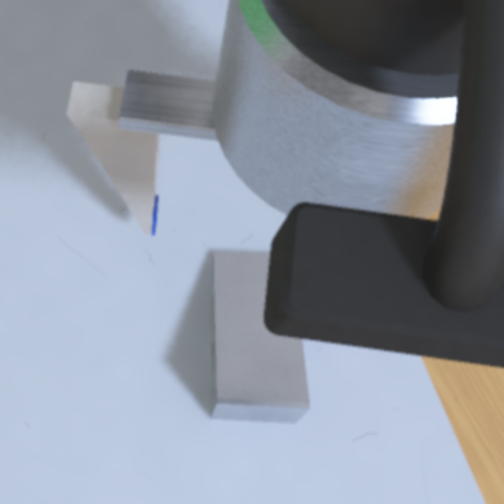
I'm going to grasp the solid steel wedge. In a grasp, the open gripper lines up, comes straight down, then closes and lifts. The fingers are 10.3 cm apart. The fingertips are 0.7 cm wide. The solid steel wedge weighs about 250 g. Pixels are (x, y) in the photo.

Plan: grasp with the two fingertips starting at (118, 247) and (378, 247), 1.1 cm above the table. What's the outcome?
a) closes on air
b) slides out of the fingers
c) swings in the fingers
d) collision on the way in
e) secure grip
a
